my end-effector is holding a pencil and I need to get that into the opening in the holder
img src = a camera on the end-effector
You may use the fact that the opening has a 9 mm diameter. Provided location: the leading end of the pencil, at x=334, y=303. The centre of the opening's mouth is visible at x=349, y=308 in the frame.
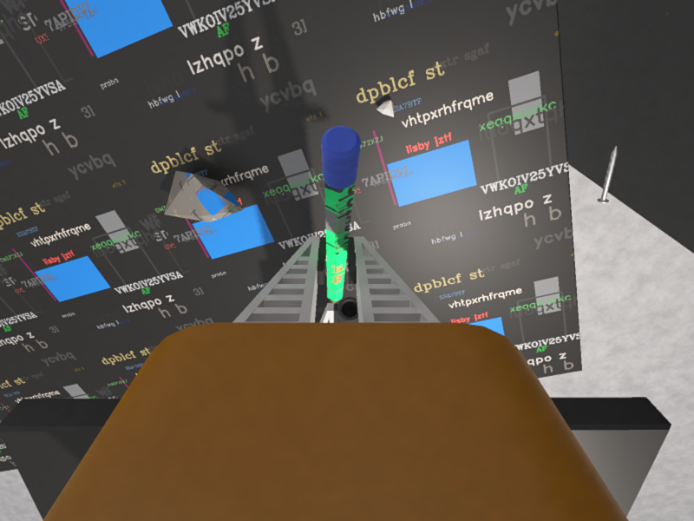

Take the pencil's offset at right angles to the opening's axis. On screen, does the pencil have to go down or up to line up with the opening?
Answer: Down

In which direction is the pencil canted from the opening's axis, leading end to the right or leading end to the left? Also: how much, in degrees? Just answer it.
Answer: 1° left
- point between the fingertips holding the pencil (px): x=336, y=243
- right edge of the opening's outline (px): x=358, y=308
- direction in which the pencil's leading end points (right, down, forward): [-0.02, 0.36, 0.93]
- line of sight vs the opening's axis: 13°

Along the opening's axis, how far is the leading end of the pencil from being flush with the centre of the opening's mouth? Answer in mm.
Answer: Can't tell exactly when looking along the axis: roughly 0 to 6 mm. A side view would help.
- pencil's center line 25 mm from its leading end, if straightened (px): x=334, y=290
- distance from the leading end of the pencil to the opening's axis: 8.9 mm
